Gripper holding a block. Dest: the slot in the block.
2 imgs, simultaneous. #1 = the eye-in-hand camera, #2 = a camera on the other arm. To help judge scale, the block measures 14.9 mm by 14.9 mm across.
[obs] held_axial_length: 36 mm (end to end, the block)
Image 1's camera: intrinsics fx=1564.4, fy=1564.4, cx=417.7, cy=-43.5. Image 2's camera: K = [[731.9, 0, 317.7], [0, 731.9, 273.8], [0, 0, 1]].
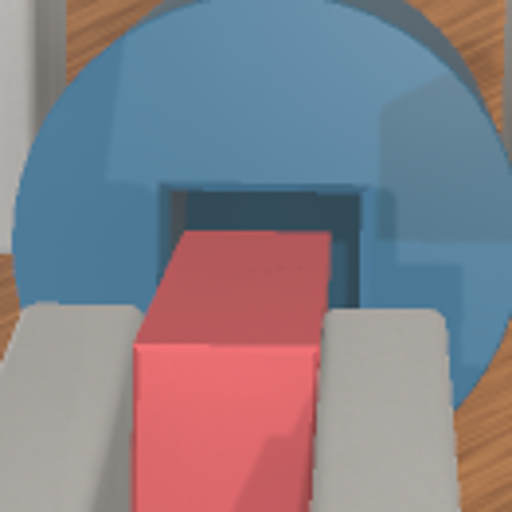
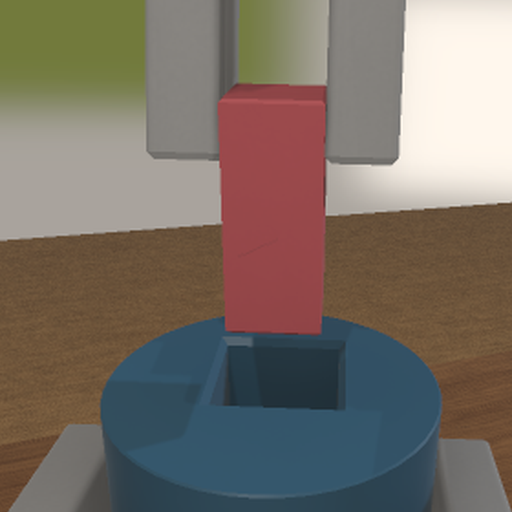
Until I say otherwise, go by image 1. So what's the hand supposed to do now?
It's lined up and straight, so guide it straight in.
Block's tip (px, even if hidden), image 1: x=256, y=300
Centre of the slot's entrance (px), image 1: x=264, y=287
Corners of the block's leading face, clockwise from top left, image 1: x=189, y=233, x=325, y=235, x=322, y=367, x=188, y=365
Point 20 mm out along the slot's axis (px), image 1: x=250, y=347
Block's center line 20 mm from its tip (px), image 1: x=241, y=367
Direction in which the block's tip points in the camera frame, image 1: [-0.03, -0.08, 1.00]
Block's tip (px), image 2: x=277, y=314
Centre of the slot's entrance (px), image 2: x=278, y=370
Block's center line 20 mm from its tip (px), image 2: x=276, y=198
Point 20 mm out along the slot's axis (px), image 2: x=278, y=264
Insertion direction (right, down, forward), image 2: [-0.02, 0.92, 0.39]
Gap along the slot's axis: 12.0 mm
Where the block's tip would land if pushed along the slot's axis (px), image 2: x=277, y=376
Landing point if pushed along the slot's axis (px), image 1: x=264, y=268

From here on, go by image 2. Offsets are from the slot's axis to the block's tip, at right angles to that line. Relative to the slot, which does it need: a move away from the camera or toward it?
away

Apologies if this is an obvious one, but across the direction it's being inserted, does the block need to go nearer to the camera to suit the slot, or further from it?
further
